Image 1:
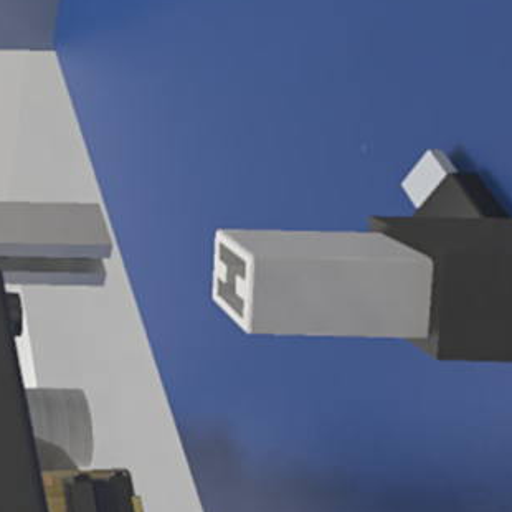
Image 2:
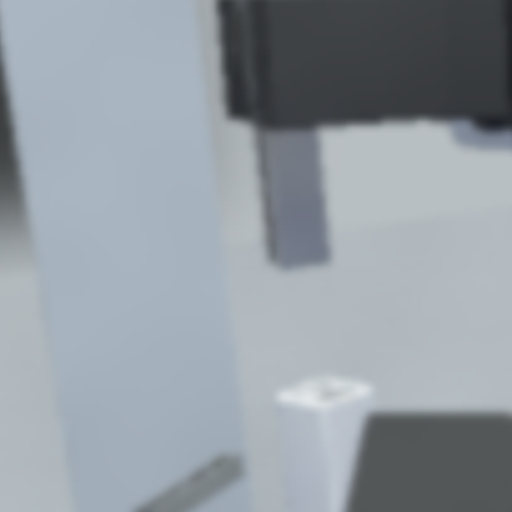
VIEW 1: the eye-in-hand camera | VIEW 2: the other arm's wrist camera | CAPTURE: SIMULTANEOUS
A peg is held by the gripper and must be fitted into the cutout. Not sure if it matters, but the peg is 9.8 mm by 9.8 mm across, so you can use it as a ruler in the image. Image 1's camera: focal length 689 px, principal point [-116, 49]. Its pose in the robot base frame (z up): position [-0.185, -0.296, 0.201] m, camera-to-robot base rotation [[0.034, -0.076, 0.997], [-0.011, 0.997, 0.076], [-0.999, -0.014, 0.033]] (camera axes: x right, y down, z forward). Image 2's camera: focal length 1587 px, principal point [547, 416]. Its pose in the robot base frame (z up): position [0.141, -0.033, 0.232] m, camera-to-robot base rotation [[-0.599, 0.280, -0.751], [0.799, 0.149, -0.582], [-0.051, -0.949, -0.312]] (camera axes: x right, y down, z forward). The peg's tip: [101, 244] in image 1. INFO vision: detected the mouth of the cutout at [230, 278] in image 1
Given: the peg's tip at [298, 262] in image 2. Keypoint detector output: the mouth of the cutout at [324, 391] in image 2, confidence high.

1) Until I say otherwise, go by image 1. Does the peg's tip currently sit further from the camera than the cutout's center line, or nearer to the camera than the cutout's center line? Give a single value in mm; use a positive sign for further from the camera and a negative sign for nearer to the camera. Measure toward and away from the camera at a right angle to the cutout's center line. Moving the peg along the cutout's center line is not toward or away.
-6

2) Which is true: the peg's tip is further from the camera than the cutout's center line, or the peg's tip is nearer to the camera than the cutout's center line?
Nearer

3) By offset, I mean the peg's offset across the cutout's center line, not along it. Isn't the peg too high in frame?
Yes

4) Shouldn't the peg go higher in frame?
No

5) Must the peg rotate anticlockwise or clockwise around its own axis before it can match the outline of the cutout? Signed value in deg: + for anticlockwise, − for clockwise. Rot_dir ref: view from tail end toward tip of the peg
+26

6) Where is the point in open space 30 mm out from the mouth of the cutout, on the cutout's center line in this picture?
[60, 274]

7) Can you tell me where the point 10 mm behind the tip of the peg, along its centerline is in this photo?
[43, 243]

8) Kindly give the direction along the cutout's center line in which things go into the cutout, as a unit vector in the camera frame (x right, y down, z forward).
[1.00, 0.01, -0.03]

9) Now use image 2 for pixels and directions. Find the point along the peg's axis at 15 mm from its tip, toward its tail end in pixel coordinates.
[291, 185]

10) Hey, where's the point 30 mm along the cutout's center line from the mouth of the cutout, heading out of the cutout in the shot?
[308, 238]

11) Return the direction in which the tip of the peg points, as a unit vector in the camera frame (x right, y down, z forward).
[0.05, 0.95, 0.31]

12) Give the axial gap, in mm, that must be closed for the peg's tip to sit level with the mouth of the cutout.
24 mm

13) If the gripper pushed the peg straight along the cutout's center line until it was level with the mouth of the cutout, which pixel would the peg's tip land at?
[311, 381]

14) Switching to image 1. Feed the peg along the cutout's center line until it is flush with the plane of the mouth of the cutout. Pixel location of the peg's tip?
[242, 247]

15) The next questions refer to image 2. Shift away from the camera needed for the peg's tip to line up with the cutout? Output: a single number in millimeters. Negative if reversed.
-8
